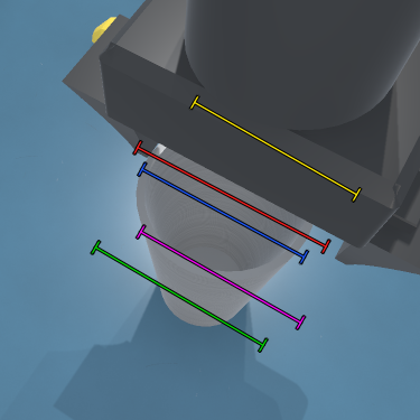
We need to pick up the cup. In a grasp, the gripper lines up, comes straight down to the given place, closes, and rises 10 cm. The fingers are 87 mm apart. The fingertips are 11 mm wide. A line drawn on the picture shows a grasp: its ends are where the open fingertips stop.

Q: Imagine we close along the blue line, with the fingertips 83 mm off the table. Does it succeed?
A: Yes.
